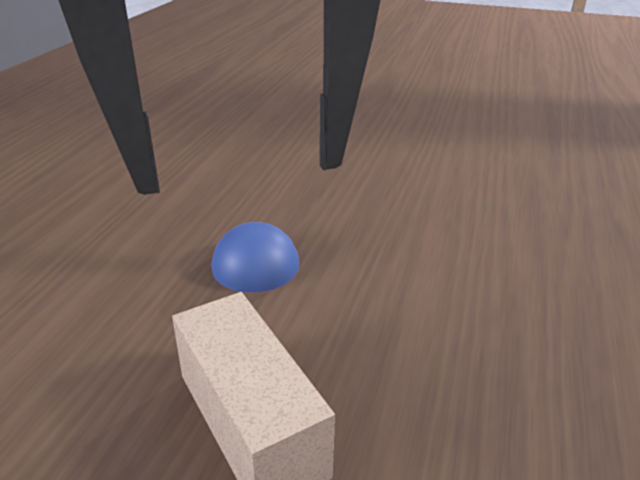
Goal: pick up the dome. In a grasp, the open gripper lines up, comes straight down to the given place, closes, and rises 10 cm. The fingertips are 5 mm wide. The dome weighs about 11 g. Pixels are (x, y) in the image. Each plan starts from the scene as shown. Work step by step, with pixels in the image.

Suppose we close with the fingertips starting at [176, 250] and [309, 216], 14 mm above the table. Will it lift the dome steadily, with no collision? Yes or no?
Way in: clear.
The fingers overlap it by 6 mm from their tips.
They meet a corner or a slope.
That's too steep for friction to hold.
Answer: No

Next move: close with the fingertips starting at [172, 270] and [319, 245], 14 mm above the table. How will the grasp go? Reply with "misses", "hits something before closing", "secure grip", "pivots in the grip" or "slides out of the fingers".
Way in: clear.
The fingers overlap it by 5 mm from their tips.
They meet a corner or a slope.
That's too steep for friction to hold.
Answer: slides out of the fingers
